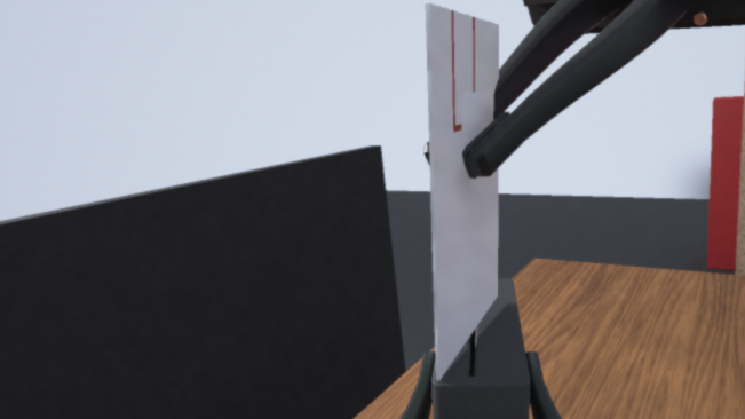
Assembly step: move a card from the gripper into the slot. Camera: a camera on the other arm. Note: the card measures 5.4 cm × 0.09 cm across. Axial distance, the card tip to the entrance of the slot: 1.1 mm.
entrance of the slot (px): (473, 328)
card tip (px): (471, 331)
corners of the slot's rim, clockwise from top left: (472, 296), (476, 296), (474, 373), (469, 373)
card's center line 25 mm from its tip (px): (471, 249)
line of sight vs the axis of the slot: 65 deg
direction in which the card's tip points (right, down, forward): [0.00, 0.97, 0.26]
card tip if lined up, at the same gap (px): (473, 325)
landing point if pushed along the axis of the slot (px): (471, 335)
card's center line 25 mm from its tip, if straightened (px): (471, 248)

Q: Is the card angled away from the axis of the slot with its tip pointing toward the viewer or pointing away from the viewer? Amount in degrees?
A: 2 deg away

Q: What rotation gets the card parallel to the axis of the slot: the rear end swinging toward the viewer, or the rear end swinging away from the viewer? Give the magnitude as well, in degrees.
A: 2 deg away

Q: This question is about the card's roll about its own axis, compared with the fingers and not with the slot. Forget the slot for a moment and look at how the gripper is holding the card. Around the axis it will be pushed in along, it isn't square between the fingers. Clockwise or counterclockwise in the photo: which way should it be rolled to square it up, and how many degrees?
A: clockwise, 24 degrees

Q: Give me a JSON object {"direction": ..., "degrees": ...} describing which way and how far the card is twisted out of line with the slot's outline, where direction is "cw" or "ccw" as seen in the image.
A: {"direction": "cw", "degrees": 17}

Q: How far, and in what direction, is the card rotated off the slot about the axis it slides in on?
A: 17 degrees clockwise

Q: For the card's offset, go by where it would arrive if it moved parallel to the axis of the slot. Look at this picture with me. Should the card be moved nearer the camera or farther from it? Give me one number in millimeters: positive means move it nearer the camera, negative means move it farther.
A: -4.4 mm

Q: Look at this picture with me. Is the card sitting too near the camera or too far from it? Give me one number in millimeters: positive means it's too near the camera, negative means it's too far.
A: +4.4 mm
